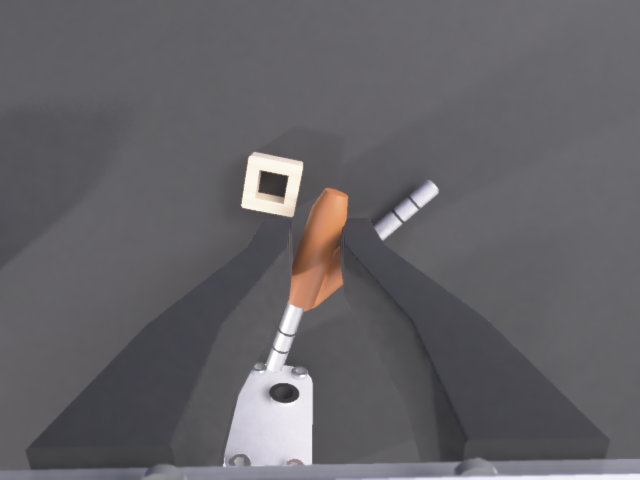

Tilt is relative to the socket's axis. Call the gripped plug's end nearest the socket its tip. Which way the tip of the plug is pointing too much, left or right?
It points too much to the left.

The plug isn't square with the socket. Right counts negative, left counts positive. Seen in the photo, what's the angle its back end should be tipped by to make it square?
11.2°

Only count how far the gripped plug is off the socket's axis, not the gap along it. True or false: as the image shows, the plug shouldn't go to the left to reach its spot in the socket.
True
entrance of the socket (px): [284, 392]
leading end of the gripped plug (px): [273, 368]
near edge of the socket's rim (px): [283, 398]
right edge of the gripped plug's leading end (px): [279, 369]
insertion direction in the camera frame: [-0.13, 0.94, 0.33]
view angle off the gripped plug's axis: 54.7°
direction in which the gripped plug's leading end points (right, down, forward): [-0.32, 0.89, 0.31]

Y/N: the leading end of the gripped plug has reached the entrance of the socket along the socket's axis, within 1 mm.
no
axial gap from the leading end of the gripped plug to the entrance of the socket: 10.0 mm
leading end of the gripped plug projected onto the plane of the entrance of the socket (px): [271, 390]
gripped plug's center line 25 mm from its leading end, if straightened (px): [280, 308]
